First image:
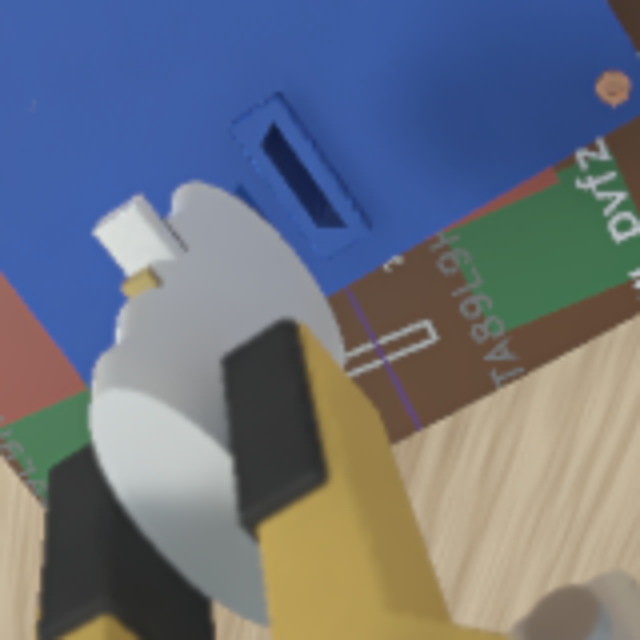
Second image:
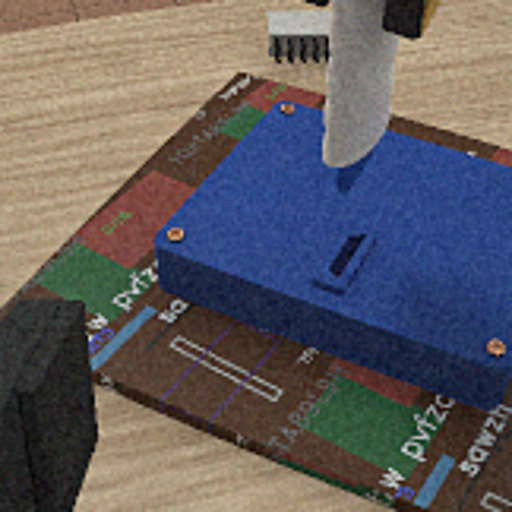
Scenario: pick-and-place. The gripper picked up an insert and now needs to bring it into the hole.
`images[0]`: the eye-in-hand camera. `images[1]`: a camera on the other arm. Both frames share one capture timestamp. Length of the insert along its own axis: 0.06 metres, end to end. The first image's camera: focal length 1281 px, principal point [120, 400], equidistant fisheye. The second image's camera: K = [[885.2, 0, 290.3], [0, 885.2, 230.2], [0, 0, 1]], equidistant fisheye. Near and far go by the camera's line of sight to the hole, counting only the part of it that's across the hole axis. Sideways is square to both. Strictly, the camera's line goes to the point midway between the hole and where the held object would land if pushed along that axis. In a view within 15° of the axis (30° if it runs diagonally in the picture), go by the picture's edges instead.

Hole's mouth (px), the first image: [300, 181]
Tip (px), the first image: [271, 242]
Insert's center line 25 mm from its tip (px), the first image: [249, 330]
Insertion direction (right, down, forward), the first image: [0.26, -0.45, 0.86]
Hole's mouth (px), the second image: [346, 253]
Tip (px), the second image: [353, 174]
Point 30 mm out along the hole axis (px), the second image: [354, 161]
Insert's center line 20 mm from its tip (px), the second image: [359, 109]
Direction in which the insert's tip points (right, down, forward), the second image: [-0.02, 0.70, 0.72]
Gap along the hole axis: 26.0 mm
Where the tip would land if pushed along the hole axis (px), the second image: [345, 253]
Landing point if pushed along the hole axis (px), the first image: [299, 181]

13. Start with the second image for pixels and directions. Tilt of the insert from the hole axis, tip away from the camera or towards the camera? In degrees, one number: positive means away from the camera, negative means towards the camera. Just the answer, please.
5

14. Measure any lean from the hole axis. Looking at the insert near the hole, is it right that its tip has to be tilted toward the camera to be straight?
Yes

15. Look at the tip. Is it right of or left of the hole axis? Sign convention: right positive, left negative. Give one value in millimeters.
-0.1

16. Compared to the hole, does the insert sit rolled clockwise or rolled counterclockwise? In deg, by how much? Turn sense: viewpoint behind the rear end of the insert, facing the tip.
0 deg
